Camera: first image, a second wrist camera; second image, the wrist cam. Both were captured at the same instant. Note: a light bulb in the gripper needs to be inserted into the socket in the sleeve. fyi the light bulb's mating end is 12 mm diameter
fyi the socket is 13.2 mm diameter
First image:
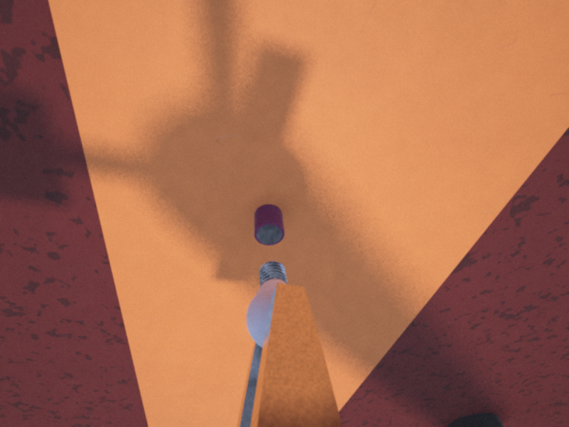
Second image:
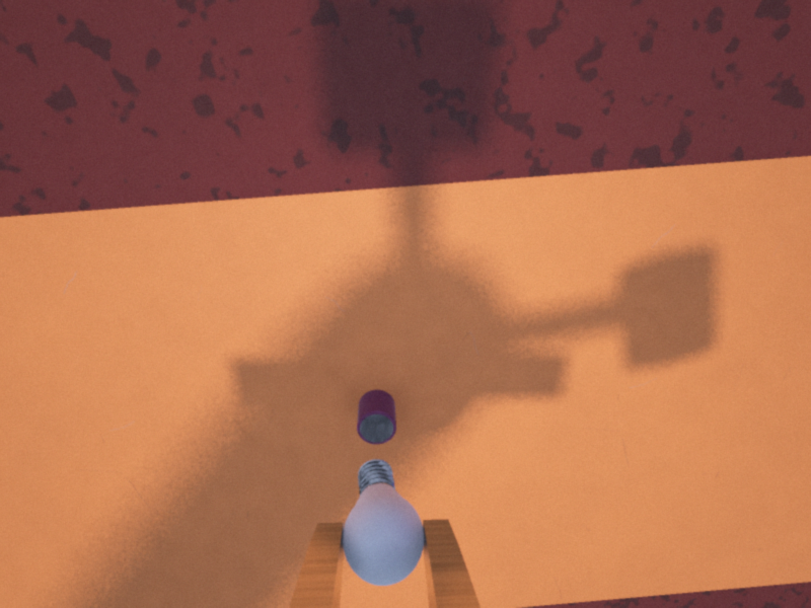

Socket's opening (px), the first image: (269, 234)
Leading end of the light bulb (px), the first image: (272, 270)
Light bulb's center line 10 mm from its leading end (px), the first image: (273, 286)
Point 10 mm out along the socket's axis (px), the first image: (270, 248)
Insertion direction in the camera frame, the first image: [-0.06, -0.61, 0.79]
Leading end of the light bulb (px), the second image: (374, 471)
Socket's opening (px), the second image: (376, 428)
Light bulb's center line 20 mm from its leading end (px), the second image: (381, 519)
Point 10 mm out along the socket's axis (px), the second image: (376, 445)
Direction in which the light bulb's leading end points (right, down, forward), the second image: [-0.14, -0.33, 0.93]
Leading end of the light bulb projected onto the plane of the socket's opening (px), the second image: (375, 429)
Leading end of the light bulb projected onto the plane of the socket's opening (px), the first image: (270, 235)

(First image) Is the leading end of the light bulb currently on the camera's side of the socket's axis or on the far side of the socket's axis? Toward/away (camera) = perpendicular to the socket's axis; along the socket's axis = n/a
Far side

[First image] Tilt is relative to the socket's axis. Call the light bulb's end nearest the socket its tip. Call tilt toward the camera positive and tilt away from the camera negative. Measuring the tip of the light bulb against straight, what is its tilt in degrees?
-6°

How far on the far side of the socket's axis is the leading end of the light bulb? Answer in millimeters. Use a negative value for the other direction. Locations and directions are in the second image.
0.6

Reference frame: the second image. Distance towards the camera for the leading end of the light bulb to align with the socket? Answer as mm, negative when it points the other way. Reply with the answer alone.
0.6

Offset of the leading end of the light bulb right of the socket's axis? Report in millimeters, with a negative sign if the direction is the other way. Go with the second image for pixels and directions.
-0.5
